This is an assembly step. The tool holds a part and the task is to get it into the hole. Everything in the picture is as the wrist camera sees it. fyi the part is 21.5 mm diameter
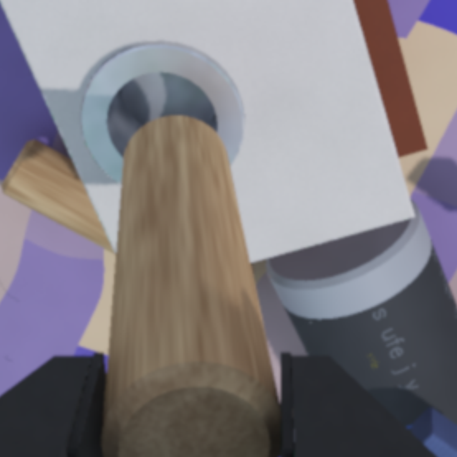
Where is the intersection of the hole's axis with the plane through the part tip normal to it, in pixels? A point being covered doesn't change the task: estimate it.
[157, 143]
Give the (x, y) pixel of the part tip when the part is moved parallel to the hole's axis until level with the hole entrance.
[179, 142]
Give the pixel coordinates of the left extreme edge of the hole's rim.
[107, 111]
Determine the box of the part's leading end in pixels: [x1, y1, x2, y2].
[133, 121, 218, 200]
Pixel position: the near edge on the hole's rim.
[174, 73]
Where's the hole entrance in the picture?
[162, 124]
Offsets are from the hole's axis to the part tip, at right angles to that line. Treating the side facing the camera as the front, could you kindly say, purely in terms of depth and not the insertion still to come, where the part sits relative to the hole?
Behind it
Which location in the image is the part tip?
[175, 161]
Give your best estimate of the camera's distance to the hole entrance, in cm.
20.0 cm
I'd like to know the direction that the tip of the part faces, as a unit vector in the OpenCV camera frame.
[-0.11, -0.39, 0.91]
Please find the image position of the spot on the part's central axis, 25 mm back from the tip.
[179, 212]
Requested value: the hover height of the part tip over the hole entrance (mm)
9.8 mm
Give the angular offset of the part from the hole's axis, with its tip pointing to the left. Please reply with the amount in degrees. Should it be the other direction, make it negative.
+6
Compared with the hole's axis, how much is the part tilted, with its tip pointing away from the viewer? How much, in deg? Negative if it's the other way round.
+5
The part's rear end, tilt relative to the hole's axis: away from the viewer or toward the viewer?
toward
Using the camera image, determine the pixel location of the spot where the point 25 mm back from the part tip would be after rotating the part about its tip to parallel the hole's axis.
[163, 219]
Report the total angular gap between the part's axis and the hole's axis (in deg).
7 degrees
